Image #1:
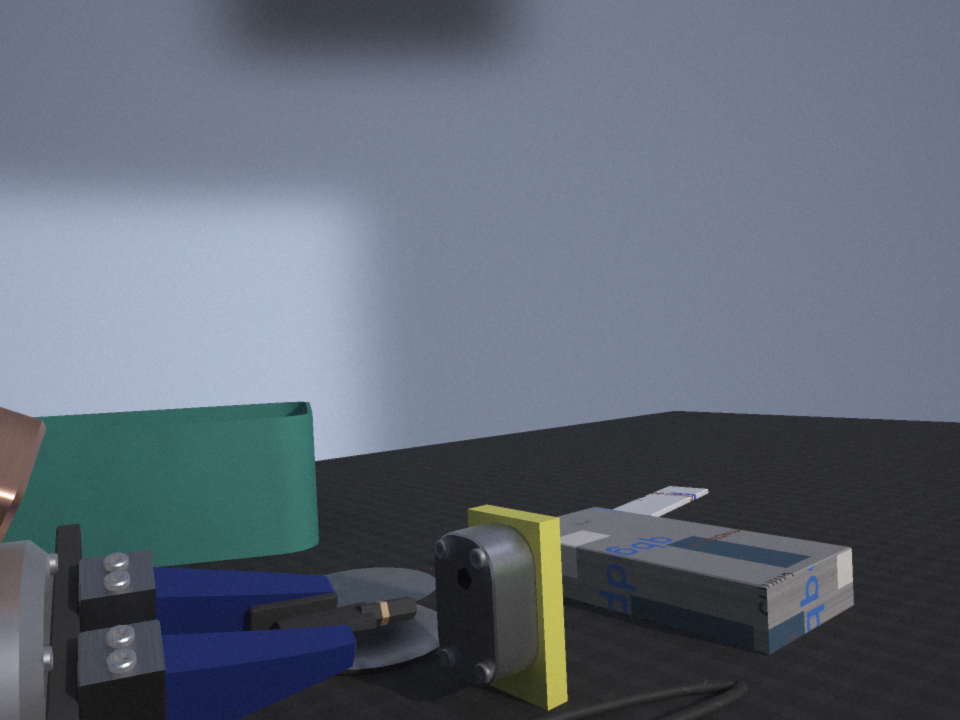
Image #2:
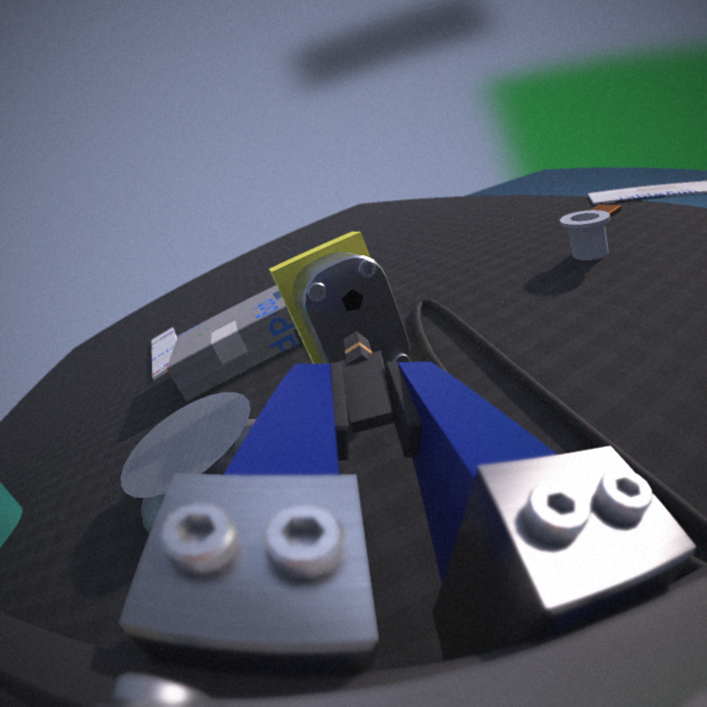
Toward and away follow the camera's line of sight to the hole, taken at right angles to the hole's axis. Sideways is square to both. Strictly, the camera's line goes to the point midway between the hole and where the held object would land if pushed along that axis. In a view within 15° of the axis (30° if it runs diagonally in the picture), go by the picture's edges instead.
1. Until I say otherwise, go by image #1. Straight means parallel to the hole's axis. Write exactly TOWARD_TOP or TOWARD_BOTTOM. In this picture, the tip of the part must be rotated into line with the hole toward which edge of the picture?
TOWARD_TOP

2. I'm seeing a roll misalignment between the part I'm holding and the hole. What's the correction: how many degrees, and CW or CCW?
7° CCW

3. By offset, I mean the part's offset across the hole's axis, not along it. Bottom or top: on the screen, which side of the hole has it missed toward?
bottom

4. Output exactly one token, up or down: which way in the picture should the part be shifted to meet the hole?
up

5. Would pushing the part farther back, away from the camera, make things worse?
Yes

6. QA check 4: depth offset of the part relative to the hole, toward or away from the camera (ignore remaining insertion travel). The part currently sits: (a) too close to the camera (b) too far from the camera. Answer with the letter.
b

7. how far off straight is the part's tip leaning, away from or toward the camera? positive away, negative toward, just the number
-14°

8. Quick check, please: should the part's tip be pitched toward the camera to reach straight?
No
